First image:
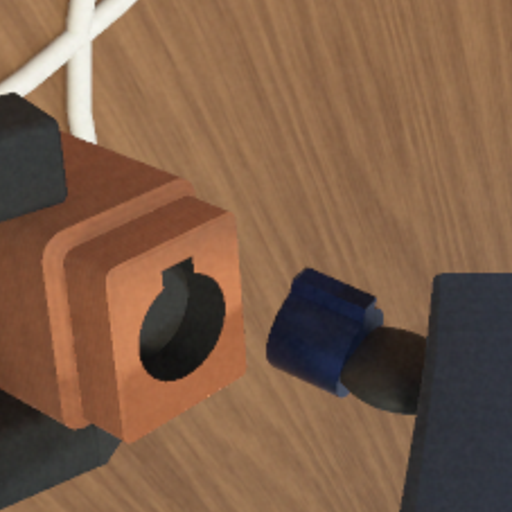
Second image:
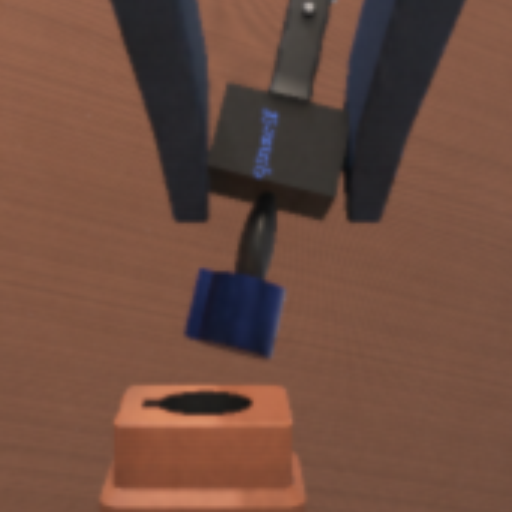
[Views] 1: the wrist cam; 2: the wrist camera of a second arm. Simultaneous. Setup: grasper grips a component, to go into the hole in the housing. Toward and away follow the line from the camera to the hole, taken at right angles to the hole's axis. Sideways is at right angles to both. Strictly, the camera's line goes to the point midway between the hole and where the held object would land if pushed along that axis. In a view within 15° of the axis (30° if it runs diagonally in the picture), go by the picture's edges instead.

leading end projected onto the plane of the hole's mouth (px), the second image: (233, 379)
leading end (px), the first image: (289, 321)

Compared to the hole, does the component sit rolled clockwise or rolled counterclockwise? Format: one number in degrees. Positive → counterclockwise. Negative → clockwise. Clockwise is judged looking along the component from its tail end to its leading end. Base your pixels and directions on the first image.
-0.7

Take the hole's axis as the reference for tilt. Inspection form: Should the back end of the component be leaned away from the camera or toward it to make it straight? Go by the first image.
The back end should be leaned 20.4° toward the camera.

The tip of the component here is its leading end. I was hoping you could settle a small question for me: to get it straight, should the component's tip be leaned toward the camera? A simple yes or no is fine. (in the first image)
No
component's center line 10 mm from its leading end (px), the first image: (368, 356)
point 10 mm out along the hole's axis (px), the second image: (205, 317)
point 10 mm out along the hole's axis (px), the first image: (249, 358)

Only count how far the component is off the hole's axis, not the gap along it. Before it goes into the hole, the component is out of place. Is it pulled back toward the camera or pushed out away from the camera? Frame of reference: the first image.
Pushed out

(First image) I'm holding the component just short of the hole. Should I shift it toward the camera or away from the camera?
I should shift it toward the camera.
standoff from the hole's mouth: 3.7 mm
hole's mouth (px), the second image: (204, 402)
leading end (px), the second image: (233, 350)
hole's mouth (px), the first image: (183, 327)

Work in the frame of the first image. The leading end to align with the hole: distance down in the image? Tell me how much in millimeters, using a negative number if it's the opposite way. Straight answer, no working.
5.3

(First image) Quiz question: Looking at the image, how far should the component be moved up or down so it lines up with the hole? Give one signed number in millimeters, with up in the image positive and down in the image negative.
-5.3 mm
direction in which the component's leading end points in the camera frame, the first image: [-0.90, -0.35, 0.24]
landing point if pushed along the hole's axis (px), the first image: (266, 310)

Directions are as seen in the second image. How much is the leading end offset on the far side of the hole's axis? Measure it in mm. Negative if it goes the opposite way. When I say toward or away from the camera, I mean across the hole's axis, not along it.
11.9

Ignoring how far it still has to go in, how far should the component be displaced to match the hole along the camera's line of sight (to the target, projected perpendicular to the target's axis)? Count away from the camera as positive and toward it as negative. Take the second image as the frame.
-11.9 mm
